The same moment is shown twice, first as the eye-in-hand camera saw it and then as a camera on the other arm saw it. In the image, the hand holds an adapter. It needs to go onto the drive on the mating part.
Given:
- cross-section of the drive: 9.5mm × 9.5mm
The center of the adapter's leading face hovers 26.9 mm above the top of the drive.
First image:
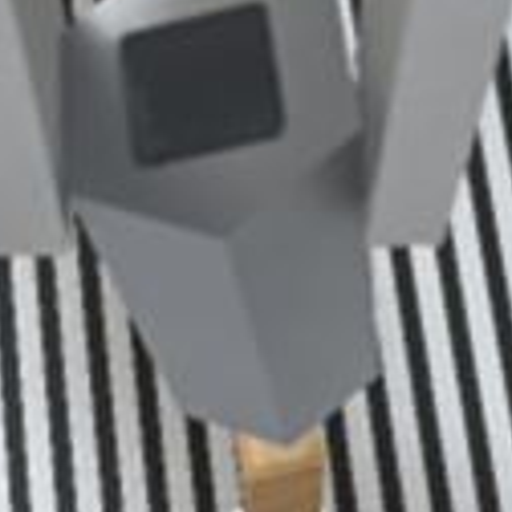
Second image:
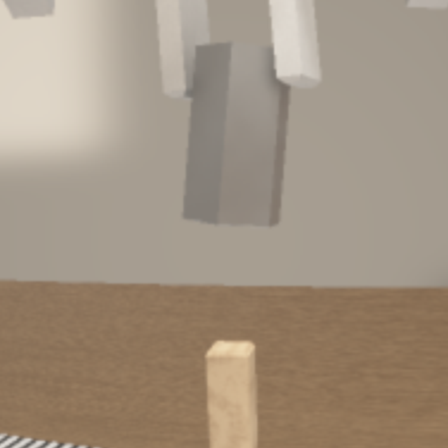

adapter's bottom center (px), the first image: [271, 341]
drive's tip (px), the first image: [277, 432]
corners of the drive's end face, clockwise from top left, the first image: [237, 409], [303, 394], [318, 456], [251, 471]
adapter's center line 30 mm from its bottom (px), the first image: [218, 150]
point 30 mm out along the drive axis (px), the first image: [274, 299]
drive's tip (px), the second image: [230, 345]
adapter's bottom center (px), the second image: [231, 221]
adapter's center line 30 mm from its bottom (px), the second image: [242, 82]
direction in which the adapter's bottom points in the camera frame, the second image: [-0.08, 0.99, 0.11]
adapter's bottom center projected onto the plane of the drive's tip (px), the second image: [236, 343]
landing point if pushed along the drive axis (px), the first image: [274, 452]
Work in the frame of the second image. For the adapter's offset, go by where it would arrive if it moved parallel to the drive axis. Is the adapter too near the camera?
No
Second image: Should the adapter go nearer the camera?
Yes
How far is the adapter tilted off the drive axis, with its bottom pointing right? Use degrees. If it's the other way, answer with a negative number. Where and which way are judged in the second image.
-7
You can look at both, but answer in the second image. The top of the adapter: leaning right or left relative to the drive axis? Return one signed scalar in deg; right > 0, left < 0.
+7
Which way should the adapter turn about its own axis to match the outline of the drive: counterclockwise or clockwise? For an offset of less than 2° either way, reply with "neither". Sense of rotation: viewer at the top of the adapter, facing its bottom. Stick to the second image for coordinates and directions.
counterclockwise
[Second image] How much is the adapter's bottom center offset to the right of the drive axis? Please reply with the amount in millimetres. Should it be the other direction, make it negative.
+1.3
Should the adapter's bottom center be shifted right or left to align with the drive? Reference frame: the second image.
left
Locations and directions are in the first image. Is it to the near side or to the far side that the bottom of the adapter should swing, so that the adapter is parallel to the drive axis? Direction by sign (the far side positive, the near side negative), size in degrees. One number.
-2
